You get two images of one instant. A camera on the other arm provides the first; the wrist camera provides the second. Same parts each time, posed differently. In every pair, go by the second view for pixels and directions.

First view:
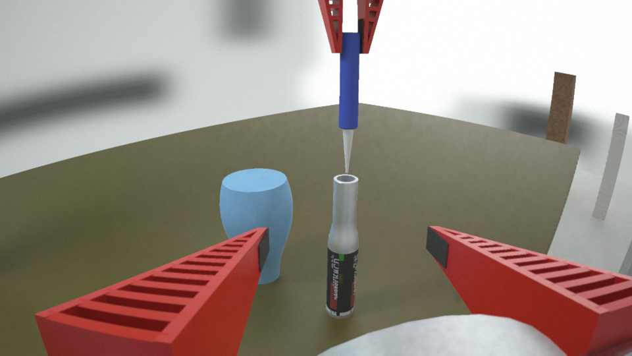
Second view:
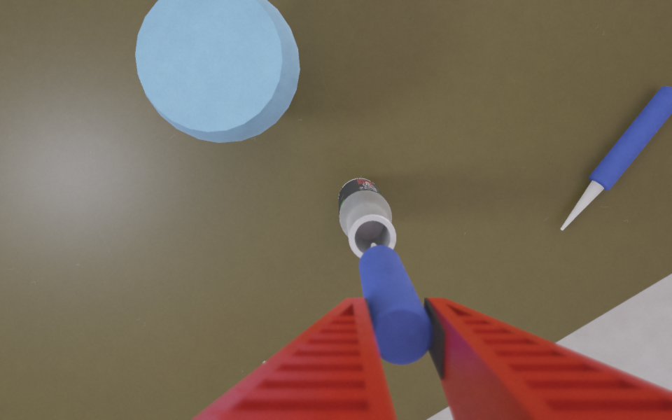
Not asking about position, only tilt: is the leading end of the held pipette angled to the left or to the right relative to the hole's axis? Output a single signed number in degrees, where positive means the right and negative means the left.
0
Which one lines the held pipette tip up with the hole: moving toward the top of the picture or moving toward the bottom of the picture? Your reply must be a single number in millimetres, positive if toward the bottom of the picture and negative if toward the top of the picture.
-2
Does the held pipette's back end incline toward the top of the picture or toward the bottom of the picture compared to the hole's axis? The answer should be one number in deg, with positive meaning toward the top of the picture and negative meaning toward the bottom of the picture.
0
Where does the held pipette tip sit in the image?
(373, 244)

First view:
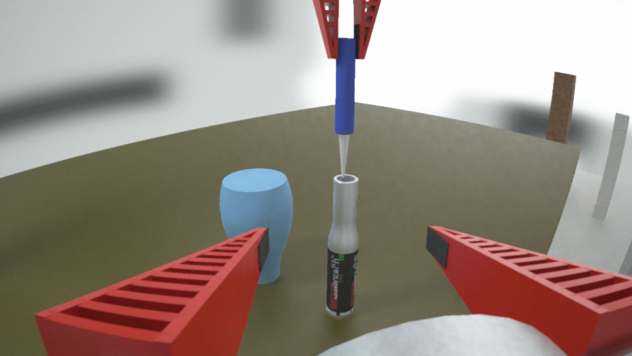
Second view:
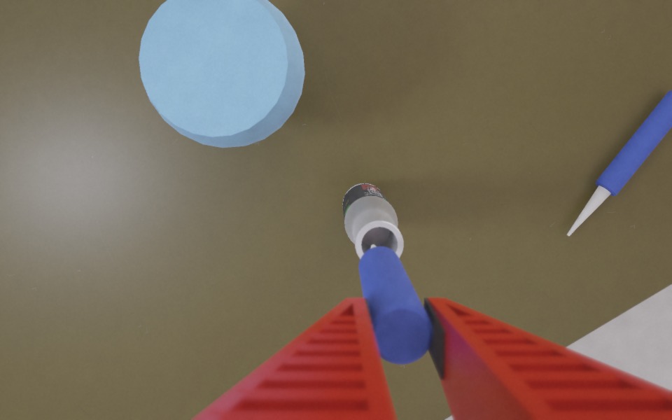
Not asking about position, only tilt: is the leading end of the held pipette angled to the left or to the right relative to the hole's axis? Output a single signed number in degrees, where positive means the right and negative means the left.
0
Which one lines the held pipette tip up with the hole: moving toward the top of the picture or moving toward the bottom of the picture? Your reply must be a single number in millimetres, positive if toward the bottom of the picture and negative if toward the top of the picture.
0
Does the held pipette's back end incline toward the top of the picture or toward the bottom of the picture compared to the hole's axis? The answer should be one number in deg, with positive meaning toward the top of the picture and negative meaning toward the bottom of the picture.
0
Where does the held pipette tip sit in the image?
(373, 246)
